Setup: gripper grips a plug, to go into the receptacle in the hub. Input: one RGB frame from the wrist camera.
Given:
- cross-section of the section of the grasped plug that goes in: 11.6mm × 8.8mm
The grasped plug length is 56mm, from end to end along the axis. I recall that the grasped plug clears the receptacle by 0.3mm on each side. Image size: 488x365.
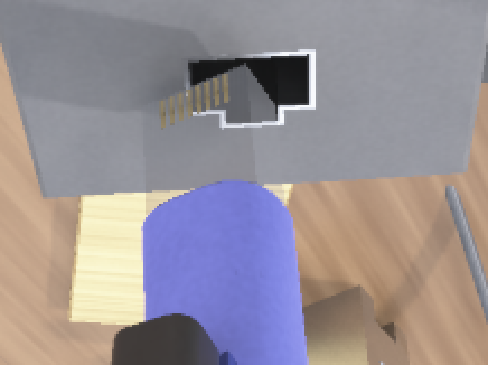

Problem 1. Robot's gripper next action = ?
Turn the plug 24 degrees clockwise, as seen from its tail end. Move the plug 4 mm right. Then guide it straight in.
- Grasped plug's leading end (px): (208, 104)
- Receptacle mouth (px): (250, 83)
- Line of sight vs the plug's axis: 47 degrees
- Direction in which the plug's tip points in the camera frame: [-0.06, -0.87, 0.49]
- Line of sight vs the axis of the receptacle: 46 degrees
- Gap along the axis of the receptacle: 3 mm
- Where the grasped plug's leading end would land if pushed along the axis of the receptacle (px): (207, 82)
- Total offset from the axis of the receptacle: 4 mm
